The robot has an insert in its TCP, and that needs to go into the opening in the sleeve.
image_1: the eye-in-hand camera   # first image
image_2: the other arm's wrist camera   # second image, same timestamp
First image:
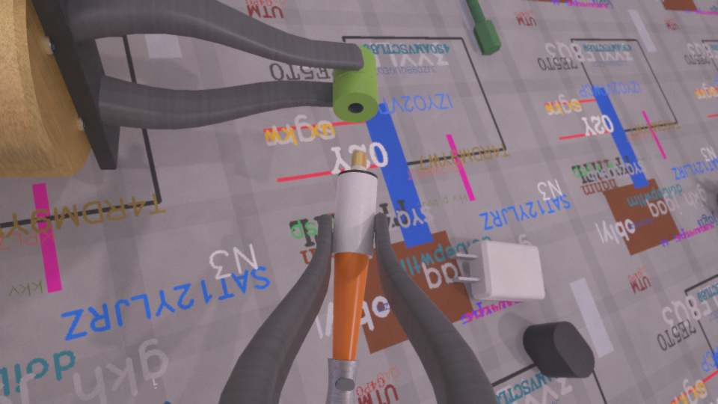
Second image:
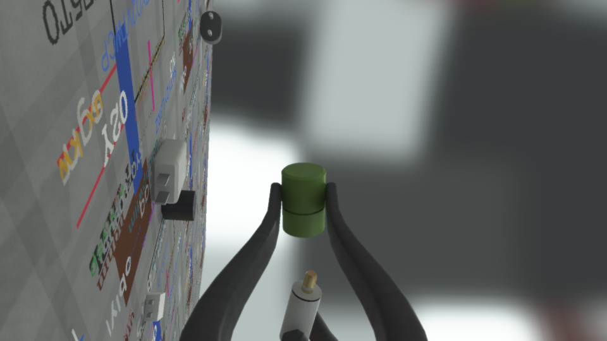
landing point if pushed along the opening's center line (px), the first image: [358, 102]
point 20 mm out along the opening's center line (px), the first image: [356, 153]
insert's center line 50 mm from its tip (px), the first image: [347, 307]
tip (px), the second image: [311, 273]
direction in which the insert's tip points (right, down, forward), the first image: [0.07, -0.95, 0.29]
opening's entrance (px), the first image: [355, 108]
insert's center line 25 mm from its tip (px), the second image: [298, 321]
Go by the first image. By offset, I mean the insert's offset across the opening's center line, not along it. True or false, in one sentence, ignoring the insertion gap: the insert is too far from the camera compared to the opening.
False, it is not too far from the camera.
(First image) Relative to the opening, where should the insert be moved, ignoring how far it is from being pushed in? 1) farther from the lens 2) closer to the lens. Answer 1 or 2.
1
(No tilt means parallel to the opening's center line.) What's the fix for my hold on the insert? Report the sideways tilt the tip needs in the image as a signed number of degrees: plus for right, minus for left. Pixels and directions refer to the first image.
-6°
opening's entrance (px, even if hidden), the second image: [303, 226]
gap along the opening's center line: 22.0 mm
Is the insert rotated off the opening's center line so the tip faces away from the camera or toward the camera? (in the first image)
toward
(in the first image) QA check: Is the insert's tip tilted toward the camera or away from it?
The tip is tilted 12° toward the camera.
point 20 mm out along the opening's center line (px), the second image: [303, 269]
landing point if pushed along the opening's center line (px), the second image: [312, 226]
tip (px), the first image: [359, 153]
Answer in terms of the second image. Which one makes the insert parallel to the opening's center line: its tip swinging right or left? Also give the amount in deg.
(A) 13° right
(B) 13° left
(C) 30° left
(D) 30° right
B
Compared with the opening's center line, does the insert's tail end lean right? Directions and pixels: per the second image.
no
